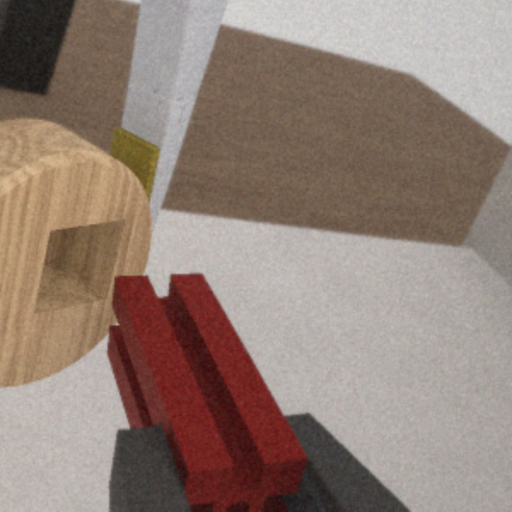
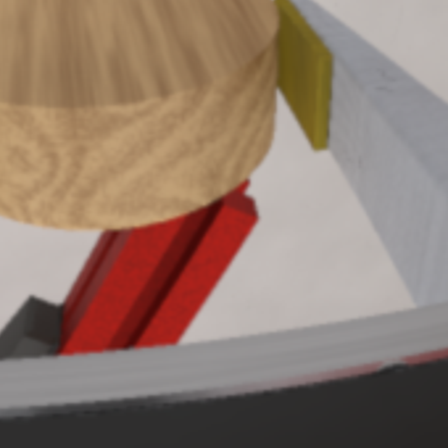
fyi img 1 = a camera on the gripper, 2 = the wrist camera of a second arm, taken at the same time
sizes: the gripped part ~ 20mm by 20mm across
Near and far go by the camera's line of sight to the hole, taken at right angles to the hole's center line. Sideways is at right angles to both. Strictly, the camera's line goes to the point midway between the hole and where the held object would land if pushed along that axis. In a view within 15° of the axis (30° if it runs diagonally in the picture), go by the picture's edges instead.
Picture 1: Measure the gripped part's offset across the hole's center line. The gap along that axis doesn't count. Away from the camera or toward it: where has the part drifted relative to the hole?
Away from it

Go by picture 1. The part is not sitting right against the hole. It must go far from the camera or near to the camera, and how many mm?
Near to the camera, by 13.9 mm.

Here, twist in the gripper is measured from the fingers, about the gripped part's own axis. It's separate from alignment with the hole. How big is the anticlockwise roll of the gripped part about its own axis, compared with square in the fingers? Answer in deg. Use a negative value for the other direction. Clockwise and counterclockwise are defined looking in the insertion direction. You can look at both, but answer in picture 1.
0

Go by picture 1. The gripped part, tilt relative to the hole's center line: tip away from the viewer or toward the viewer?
away

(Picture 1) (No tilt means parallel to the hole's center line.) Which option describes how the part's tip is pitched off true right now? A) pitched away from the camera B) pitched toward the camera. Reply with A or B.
A

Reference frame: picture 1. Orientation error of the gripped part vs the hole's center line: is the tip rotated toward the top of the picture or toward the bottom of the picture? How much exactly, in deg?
15° up

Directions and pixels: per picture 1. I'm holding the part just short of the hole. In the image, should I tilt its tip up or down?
Down

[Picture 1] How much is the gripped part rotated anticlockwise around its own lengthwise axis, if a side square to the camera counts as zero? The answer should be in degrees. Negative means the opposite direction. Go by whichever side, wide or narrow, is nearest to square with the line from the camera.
-26

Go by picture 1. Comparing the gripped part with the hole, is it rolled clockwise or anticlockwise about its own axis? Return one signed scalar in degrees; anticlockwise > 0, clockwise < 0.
7

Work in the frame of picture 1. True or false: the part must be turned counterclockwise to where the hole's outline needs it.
False
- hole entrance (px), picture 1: [80, 266]
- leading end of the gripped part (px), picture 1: [154, 313]
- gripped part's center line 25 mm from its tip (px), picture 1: [181, 377]
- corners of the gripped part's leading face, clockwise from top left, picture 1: [114, 276], [202, 273], [190, 348], [106, 352]
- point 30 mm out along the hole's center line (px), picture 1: [166, 336]
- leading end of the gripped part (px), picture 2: [206, 172]
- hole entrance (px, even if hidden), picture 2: [143, 133]
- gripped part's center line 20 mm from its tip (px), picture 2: [160, 251]
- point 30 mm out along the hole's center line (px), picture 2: [148, 266]
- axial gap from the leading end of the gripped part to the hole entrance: 14.2 mm
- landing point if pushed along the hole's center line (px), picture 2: [206, 107]
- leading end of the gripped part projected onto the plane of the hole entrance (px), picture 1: [116, 283]
